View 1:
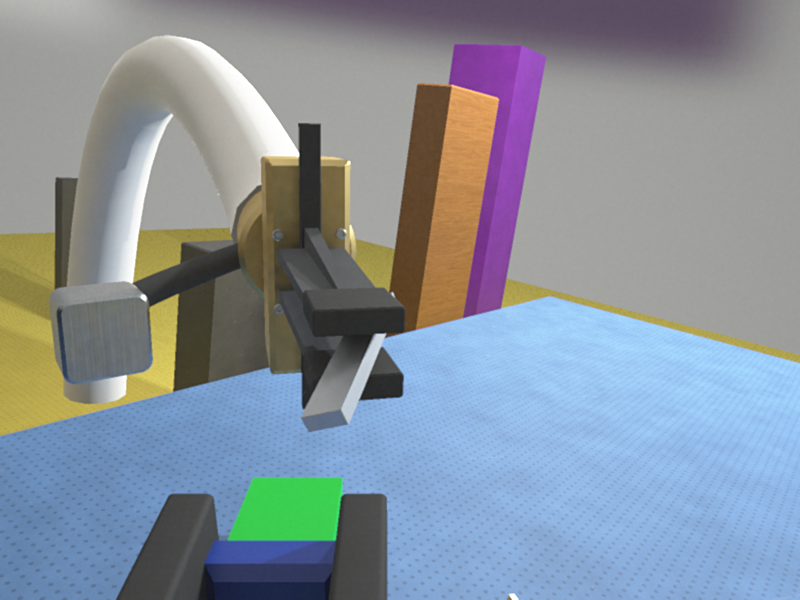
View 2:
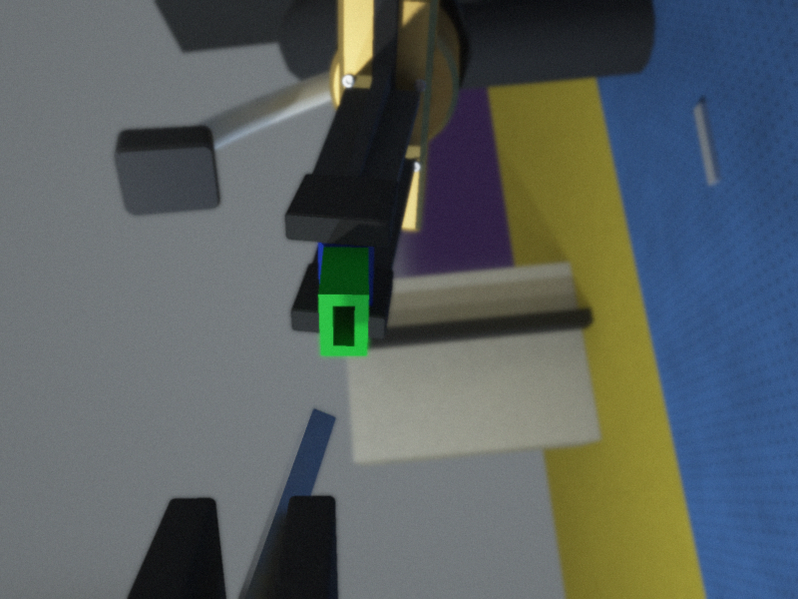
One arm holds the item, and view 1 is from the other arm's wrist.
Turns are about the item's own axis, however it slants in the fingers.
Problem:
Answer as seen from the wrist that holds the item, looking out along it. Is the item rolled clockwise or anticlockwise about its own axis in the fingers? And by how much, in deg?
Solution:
clockwise, 20°
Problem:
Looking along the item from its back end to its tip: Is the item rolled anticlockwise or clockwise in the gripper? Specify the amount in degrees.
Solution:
clockwise, 20°
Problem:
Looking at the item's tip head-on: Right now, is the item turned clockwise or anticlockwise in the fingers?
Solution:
anticlockwise
